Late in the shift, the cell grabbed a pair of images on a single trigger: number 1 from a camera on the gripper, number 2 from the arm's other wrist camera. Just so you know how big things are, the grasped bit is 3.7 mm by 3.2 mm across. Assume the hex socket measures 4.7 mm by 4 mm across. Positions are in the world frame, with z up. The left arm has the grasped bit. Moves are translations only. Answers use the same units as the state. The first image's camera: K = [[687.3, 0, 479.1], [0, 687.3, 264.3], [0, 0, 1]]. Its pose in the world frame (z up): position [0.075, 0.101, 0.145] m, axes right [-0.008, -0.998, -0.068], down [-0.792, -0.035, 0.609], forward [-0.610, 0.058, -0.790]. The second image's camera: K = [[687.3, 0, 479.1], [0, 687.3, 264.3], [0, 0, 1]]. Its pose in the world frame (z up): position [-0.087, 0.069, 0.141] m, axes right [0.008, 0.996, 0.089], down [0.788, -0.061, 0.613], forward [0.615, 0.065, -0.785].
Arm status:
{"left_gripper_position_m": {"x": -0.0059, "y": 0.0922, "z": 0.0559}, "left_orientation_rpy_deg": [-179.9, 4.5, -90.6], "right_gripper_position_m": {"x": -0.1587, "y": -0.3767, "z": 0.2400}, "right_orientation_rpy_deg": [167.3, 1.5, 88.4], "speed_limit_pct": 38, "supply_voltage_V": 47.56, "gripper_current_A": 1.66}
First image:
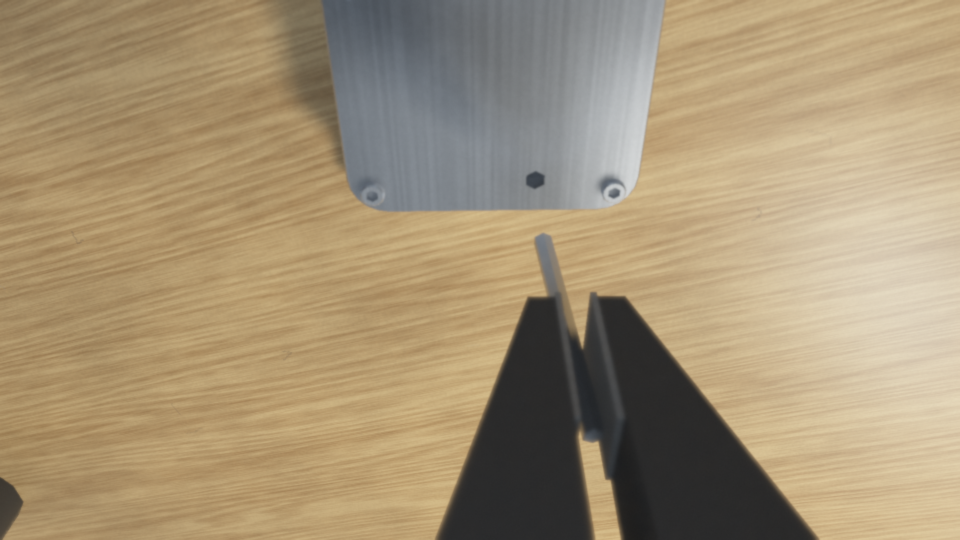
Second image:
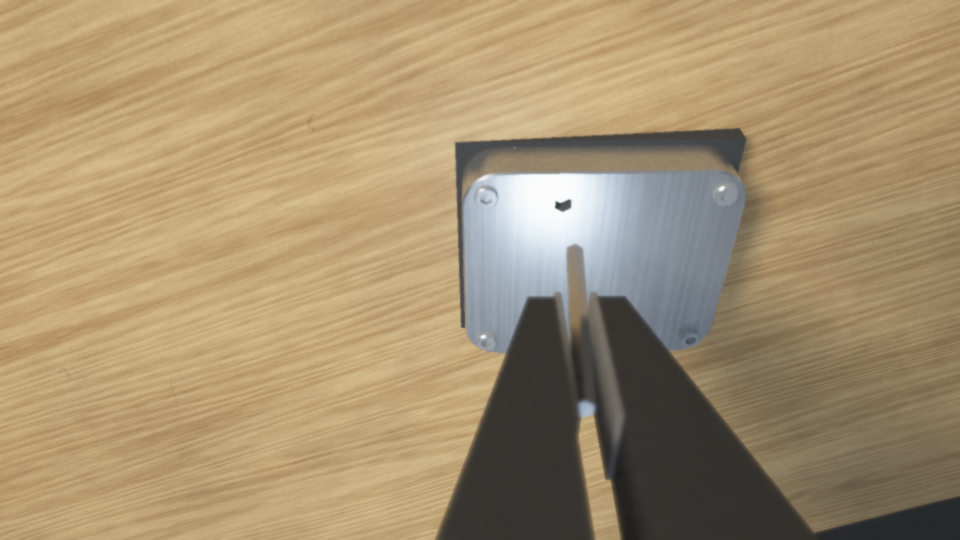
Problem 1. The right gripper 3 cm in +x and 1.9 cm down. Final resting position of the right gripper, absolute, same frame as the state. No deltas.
{"x": -0.1287, "y": -0.3767, "z": 0.2210}

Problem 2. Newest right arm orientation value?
[167.3, 1.5, 88.4]

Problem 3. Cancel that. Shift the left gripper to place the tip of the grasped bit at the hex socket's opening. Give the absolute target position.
{"x": -0.0042, "y": 0.0937, "z": 0.0362}
